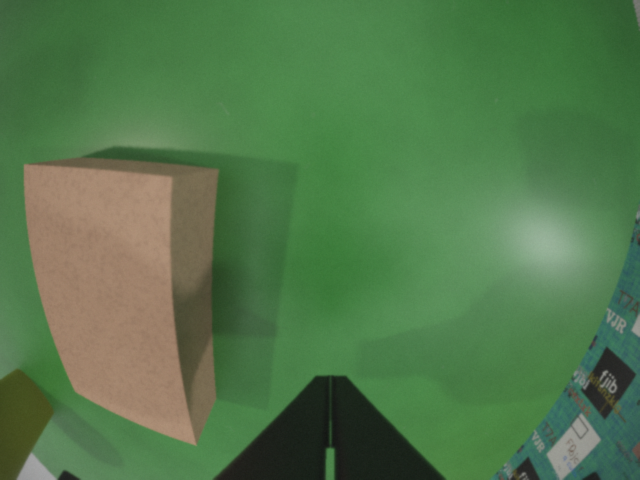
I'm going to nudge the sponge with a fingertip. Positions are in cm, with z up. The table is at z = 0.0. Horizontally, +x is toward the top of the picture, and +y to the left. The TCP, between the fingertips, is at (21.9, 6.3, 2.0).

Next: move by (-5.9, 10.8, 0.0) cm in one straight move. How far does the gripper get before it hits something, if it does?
About 4.9 cm

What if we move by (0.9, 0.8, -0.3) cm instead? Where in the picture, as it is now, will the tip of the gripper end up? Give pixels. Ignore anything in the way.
(307, 352)
